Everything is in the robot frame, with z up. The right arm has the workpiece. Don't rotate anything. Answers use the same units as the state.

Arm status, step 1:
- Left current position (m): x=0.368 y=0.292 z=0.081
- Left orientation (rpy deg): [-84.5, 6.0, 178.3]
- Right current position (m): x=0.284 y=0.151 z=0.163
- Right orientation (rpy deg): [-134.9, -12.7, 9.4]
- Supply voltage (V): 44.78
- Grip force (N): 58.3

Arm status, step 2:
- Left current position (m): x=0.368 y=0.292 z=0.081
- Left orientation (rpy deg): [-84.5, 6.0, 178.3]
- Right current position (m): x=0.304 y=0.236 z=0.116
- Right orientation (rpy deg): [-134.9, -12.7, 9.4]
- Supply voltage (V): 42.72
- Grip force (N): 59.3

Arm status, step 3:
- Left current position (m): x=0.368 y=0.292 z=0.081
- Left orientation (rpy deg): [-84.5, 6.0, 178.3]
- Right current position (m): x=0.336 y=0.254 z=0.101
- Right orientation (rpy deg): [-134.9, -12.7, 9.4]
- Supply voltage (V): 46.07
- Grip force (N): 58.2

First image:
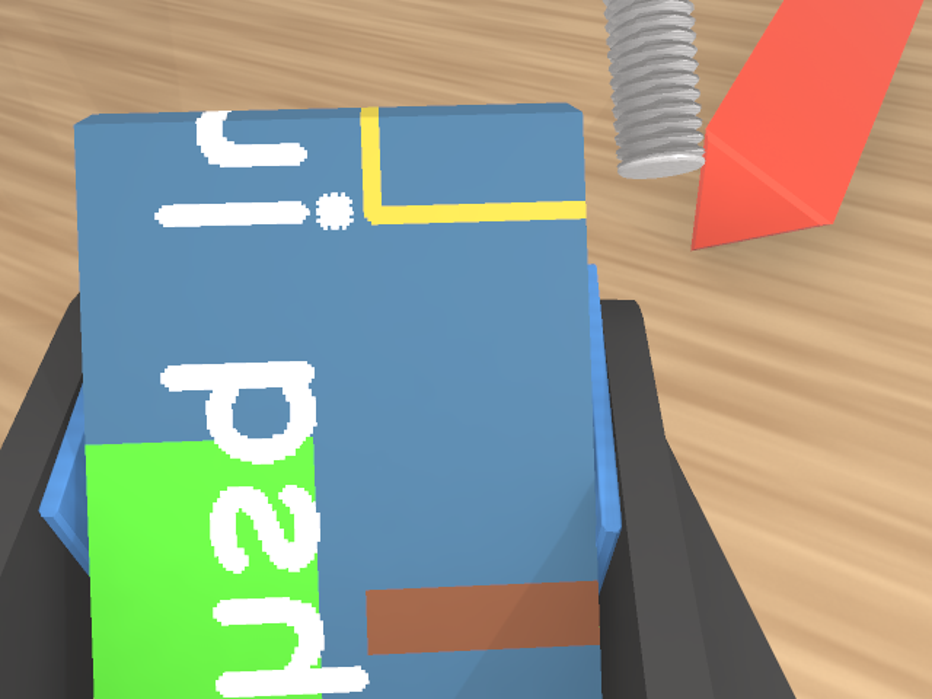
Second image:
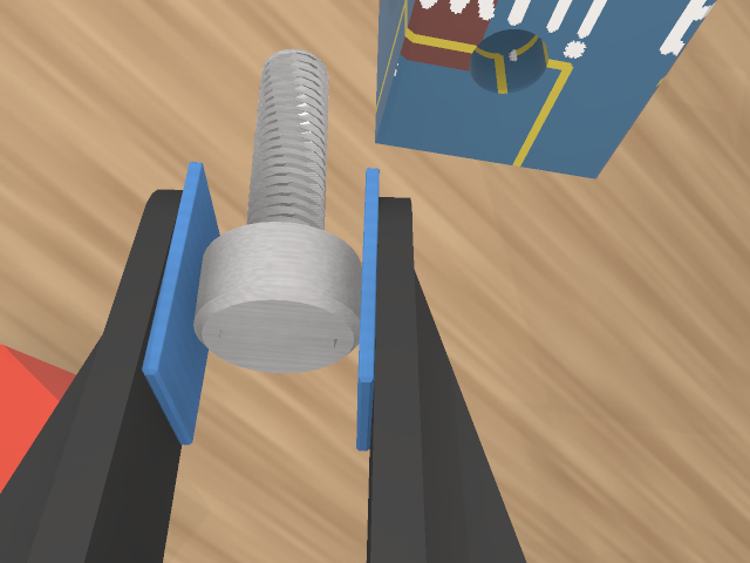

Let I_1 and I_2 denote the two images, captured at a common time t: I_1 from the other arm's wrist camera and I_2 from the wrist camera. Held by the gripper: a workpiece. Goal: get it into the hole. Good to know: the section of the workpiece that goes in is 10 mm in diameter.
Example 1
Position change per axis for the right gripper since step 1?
x=0.052 y=0.103 z=-0.062
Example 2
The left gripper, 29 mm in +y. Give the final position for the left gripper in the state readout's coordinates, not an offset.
x=0.368 y=0.321 z=0.081
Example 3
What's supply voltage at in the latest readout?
46.07 V
